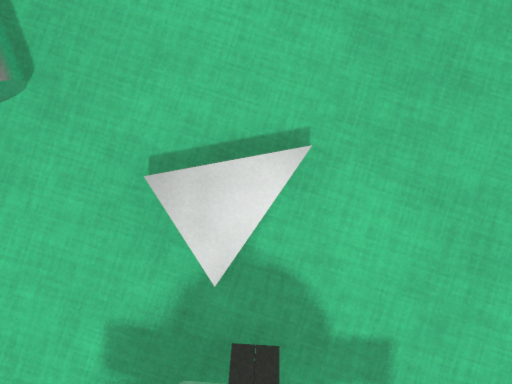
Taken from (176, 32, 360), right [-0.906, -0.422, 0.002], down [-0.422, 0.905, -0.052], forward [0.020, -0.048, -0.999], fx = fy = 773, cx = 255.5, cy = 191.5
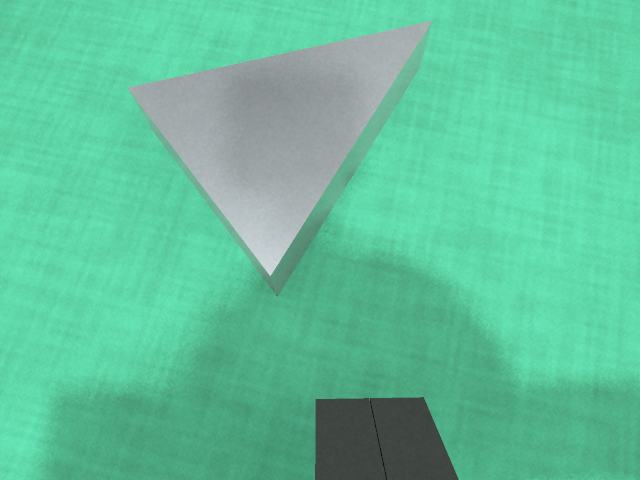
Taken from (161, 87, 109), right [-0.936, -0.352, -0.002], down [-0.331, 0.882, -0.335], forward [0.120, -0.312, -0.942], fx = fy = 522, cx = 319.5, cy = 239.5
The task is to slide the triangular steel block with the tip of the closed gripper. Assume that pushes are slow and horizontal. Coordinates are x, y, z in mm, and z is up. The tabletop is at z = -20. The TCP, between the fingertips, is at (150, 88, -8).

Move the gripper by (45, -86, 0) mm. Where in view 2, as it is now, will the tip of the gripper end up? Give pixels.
(316, 66)

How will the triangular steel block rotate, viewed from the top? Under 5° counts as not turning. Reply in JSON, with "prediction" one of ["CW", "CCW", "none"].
{"prediction": "CCW"}
